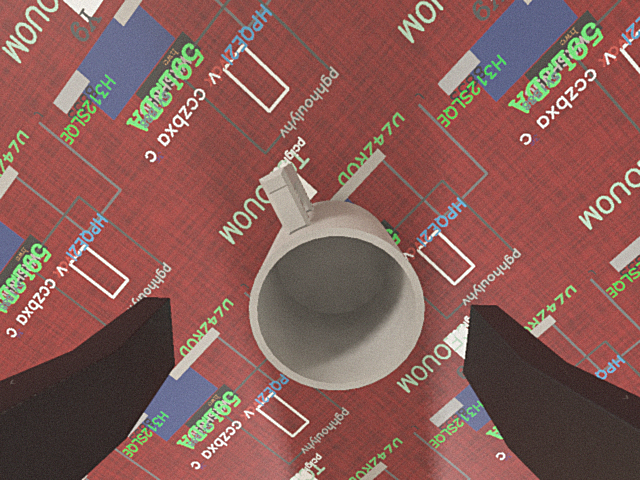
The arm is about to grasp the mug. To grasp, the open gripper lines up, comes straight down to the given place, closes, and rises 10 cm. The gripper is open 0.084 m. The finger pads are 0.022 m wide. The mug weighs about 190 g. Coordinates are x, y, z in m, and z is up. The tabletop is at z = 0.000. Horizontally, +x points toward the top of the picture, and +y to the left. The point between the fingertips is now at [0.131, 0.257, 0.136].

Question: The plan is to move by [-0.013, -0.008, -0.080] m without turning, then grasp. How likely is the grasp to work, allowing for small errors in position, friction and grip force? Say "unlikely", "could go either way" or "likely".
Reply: likely
